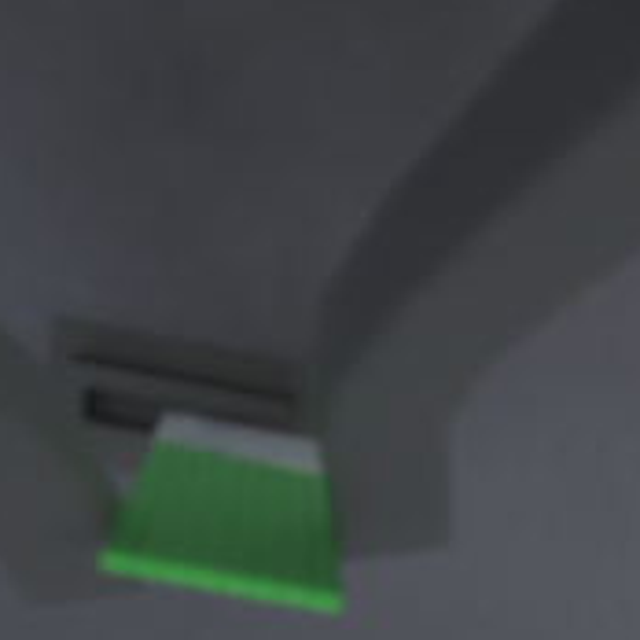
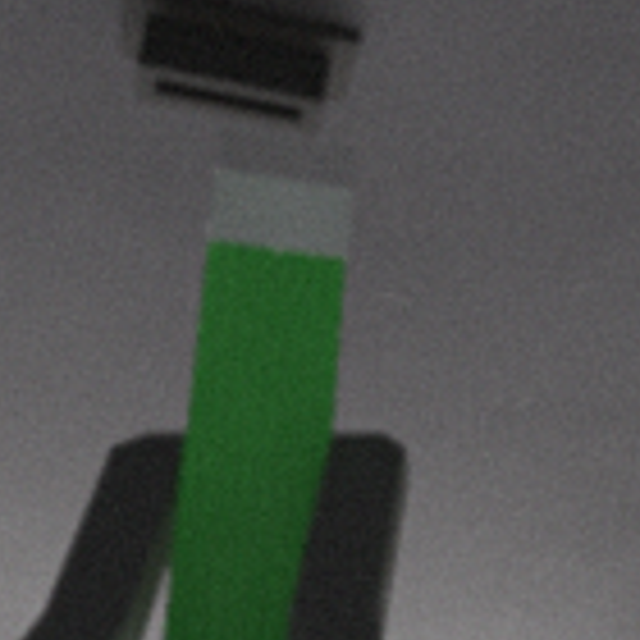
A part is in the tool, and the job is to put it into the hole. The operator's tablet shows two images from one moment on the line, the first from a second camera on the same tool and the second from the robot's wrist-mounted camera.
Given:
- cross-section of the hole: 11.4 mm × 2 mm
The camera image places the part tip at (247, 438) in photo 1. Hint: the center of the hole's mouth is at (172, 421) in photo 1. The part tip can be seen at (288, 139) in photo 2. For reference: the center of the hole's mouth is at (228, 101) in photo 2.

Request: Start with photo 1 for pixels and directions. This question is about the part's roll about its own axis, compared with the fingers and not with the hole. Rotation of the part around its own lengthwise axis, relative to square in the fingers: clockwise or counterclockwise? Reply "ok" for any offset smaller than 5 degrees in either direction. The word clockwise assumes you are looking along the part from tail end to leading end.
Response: clockwise
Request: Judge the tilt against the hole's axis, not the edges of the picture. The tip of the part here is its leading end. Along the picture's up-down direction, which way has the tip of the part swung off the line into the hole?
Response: Upward
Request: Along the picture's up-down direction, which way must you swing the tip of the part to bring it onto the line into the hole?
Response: Downward
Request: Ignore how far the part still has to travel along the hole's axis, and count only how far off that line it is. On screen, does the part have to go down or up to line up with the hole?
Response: Up
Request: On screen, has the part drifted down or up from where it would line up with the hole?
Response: Down
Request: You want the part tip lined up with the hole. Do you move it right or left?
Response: left
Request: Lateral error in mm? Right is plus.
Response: 5 mm
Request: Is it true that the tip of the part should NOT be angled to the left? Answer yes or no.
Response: yes
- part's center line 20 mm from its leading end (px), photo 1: (237, 494)
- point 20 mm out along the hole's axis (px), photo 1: (129, 462)
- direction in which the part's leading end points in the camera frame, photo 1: [-0.04, -0.28, 0.96]
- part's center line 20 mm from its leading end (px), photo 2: (266, 369)
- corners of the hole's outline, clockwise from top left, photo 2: (156, 79), (301, 110), (298, 122), (155, 93)
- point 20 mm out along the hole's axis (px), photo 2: (186, 325)
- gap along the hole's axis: 2 mm
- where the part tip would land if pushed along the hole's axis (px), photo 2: (292, 113)
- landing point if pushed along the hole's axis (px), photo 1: (250, 433)
